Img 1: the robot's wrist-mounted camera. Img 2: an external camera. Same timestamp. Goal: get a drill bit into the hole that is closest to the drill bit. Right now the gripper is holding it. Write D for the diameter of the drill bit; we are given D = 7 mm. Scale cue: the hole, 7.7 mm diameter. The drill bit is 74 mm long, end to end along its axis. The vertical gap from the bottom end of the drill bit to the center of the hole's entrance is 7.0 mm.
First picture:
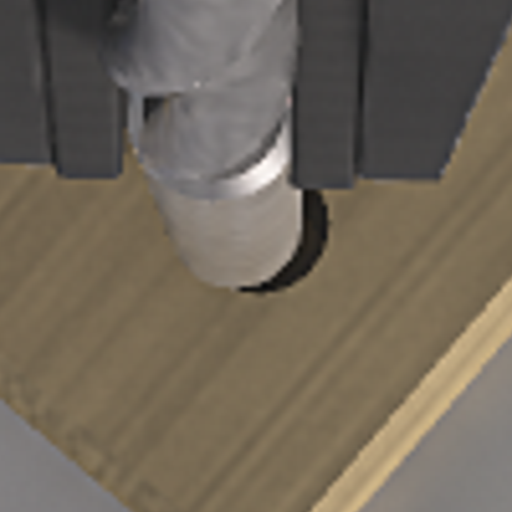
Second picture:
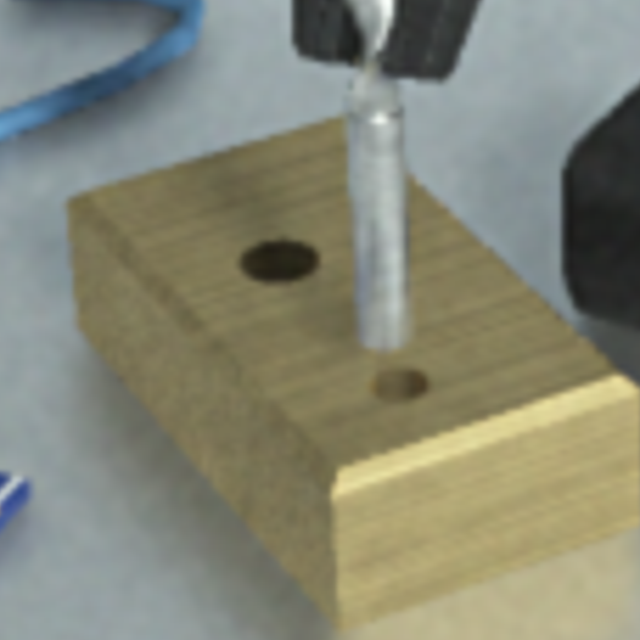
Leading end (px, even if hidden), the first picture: [235, 222]
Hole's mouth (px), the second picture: [399, 384]

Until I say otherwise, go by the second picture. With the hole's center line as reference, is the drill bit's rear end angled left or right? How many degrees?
0°
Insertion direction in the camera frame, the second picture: [0.02, 0.88, 0.48]

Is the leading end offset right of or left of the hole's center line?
Left

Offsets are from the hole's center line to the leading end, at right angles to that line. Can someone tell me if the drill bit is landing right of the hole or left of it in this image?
It's landing left of it.
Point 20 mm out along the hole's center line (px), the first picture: [252, 168]
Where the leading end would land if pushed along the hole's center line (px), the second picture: [387, 386]
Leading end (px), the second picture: [385, 339]
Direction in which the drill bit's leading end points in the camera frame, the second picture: [0.02, 0.88, 0.48]
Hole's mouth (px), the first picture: [259, 224]
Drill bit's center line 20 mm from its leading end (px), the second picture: [378, 200]
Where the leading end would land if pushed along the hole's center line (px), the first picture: [238, 239]
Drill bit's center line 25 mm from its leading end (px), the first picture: [220, 145]
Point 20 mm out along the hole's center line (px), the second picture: [392, 248]
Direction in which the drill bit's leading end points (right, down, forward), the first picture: [0.08, 0.00, 1.00]
